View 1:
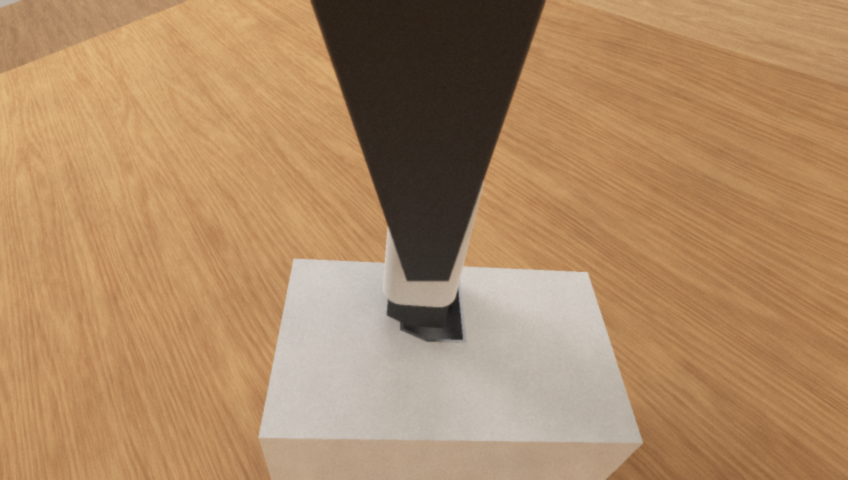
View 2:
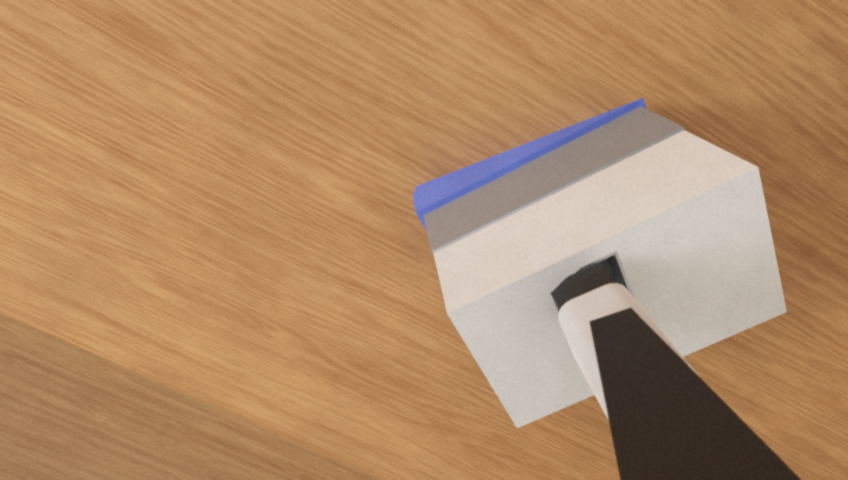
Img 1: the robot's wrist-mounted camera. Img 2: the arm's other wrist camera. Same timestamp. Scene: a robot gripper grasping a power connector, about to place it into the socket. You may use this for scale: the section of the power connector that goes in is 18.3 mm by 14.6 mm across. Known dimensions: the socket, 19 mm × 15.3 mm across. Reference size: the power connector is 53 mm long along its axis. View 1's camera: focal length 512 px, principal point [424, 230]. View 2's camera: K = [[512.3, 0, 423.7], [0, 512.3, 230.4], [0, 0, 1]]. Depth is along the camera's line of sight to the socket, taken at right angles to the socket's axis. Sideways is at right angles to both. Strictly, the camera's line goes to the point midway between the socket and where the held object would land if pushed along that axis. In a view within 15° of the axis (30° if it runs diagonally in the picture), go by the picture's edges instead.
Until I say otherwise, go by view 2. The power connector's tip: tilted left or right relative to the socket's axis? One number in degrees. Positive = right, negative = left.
0
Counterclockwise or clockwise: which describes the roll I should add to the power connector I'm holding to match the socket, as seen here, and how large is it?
Counterclockwise, 2°.
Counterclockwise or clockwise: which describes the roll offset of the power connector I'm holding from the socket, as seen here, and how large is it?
Clockwise, 2°.
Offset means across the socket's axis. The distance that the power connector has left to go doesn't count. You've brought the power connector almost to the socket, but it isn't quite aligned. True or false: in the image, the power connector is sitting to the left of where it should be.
True
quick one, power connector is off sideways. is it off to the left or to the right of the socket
to the left
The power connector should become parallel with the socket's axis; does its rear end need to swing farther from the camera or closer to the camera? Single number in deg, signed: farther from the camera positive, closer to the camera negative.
0
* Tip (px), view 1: [415, 298]
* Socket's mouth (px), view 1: [431, 308]
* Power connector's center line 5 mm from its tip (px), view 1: [417, 286]
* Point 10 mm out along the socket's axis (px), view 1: [436, 285]
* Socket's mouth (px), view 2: [598, 293]
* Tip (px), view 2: [582, 299]
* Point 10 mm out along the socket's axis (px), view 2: [614, 315]
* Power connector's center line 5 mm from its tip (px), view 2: [590, 310]
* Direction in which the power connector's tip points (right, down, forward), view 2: [-0.10, -0.44, 0.89]
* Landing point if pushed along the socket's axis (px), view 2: [580, 295]
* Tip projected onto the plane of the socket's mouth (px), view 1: [414, 302]
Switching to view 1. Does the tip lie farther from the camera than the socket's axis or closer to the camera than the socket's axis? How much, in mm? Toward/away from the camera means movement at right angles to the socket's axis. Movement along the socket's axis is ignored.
1.1 mm farther
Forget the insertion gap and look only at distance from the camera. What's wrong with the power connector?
Too far from the camera.
